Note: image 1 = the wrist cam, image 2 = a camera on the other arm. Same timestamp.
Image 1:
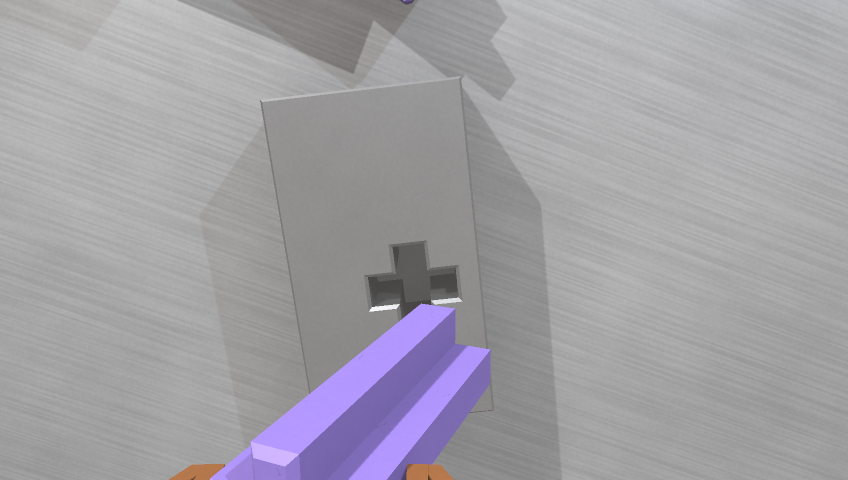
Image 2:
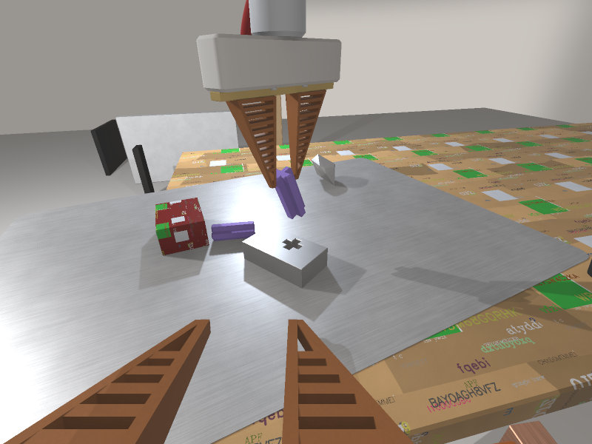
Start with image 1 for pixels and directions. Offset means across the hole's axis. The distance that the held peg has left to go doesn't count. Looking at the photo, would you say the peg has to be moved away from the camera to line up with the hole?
No
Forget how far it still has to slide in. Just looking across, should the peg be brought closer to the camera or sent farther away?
closer
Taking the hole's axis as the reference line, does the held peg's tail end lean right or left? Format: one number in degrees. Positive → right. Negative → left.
-23
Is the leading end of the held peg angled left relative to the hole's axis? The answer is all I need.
No
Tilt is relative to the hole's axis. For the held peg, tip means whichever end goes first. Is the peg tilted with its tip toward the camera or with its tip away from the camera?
It's tilted 2° with its tip toward the camera.
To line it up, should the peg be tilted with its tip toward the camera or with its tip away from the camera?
Tilt it 2° with its tip away from the camera.
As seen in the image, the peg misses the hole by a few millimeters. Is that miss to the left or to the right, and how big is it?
To the right, 5.7 mm
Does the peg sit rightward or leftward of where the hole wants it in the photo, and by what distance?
Rightward, 5.7 mm
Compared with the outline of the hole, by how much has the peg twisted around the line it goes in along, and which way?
Clockwise, 7°.
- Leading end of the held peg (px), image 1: (440, 355)
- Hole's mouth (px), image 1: (413, 288)
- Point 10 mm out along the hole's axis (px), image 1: (412, 301)
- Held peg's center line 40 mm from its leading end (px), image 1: (332, 468)
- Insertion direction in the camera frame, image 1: [0.00, -0.23, 0.97]
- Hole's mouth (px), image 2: (292, 243)
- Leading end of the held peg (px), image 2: (296, 212)
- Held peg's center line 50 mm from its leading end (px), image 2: (282, 175)
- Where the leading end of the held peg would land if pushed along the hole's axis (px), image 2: (297, 242)
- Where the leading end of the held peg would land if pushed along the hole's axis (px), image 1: (436, 294)
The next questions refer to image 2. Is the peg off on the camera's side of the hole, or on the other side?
the other side
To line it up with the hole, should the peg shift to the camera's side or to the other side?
the camera's side
